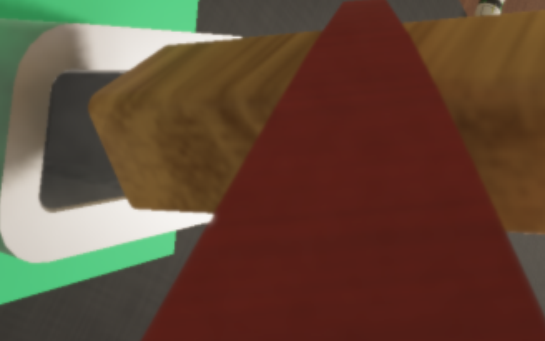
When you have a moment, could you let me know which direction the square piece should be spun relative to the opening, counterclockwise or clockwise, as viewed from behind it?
Clockwise
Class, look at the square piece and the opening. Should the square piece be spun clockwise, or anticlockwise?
clockwise
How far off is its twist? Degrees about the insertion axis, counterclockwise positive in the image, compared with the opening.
+29
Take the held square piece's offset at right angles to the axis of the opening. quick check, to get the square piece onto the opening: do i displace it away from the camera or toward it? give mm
toward the camera, 0.7 mm
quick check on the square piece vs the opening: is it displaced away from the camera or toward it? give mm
away from the camera, 0.7 mm
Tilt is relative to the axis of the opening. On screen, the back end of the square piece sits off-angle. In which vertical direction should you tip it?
Down
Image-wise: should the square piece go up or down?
Down
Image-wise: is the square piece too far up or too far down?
Too far up
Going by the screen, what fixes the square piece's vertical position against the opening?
Bring it lower
